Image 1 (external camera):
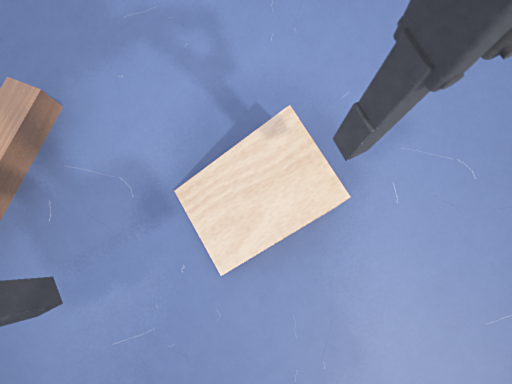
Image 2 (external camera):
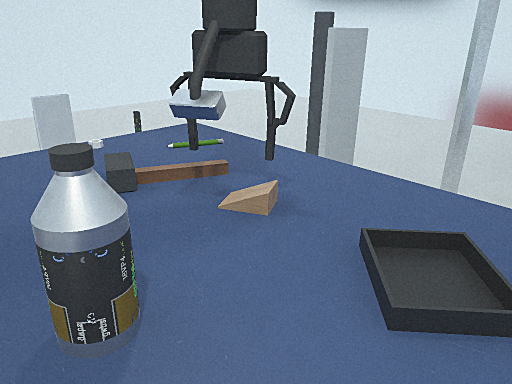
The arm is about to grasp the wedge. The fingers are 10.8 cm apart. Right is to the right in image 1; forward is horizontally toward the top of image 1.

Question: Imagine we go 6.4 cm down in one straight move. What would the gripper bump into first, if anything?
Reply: The wedge
